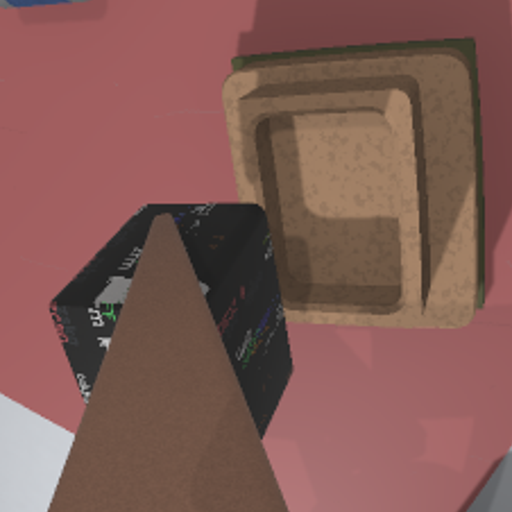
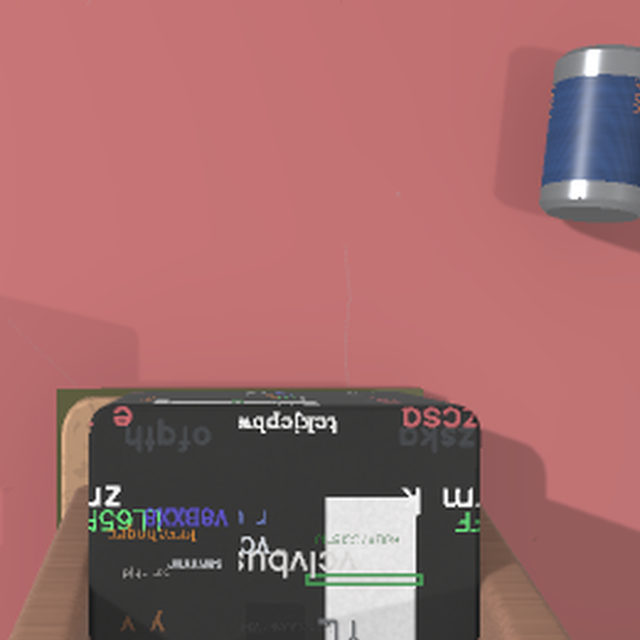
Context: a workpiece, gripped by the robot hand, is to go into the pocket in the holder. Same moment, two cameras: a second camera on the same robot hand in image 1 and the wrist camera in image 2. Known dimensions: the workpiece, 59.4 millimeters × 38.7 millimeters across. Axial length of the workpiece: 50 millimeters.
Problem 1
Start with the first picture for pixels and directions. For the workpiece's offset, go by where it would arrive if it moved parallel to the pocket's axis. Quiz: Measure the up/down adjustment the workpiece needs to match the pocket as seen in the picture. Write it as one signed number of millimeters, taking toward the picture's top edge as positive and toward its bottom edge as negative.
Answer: +15.9 mm
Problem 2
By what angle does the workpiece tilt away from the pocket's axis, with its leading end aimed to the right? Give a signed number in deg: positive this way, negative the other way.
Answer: -2
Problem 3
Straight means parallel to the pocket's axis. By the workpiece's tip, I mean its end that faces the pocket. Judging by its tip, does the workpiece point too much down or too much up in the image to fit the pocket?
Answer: up
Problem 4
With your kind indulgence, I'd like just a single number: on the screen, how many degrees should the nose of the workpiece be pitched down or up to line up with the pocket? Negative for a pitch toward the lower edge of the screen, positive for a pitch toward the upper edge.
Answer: -7°
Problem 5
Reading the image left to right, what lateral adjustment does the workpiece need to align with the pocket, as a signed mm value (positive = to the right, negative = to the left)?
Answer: +22.8 mm
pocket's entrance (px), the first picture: (329, 216)
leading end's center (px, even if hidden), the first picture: (219, 292)
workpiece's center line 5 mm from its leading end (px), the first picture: (213, 302)
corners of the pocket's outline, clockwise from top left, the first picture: (249, 119), (389, 112), (402, 310), (275, 304)
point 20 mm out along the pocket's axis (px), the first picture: (312, 241)
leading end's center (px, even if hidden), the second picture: (267, 488)
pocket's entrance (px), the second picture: (289, 579)
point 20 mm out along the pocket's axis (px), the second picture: (306, 600)
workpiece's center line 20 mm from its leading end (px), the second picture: (273, 503)
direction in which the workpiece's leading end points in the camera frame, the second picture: [0.00, -0.01, 1.00]
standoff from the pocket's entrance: 33.2 mm
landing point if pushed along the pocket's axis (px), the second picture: (243, 469)
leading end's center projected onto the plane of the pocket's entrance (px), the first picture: (257, 246)
